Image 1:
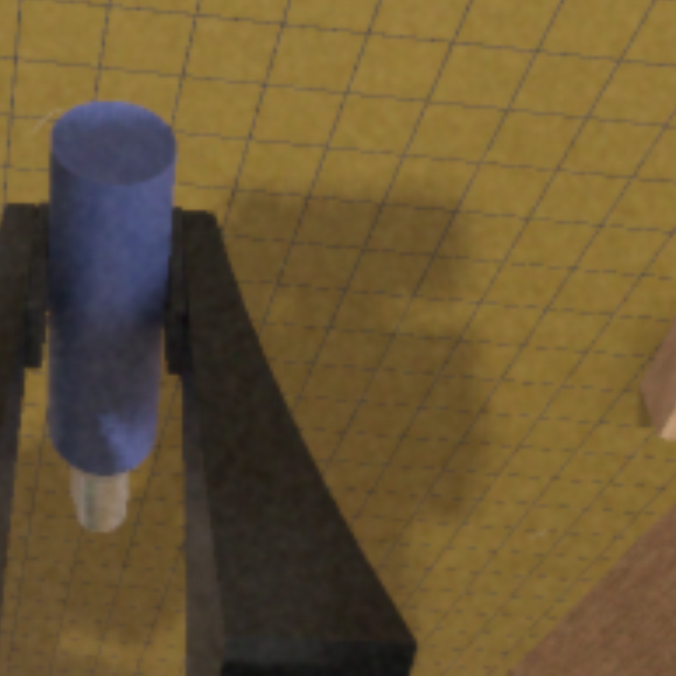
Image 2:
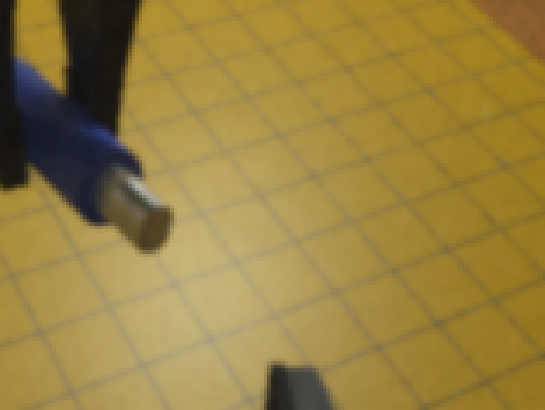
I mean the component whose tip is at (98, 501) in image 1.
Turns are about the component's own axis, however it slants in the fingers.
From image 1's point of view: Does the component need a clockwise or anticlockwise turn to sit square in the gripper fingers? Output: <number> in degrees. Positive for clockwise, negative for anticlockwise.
16
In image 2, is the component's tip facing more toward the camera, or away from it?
Toward
